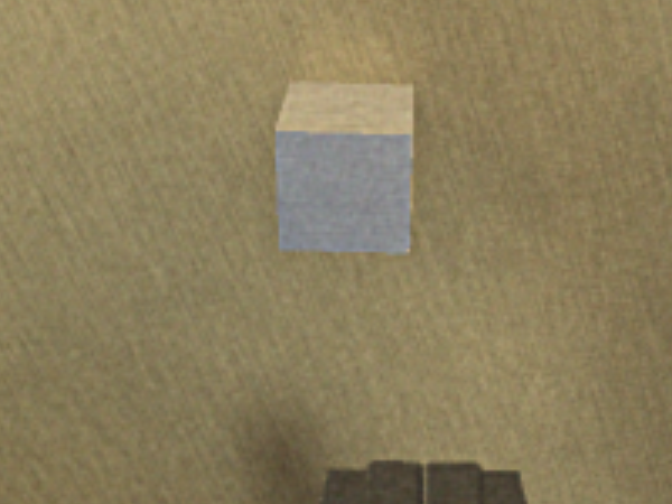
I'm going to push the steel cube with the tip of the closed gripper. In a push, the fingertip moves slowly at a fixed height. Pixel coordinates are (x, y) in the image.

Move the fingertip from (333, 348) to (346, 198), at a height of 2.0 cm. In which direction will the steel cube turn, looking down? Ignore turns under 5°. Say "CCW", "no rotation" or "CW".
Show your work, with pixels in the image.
In the image, it goes mostly up.
The center of mass is at (348, 165). Projected to the push's height, it's at (346, 175).
The push's line passes through the center of mass.
Pushing up, through the center of mass, slides it with almost no turn.
Answer: no rotation
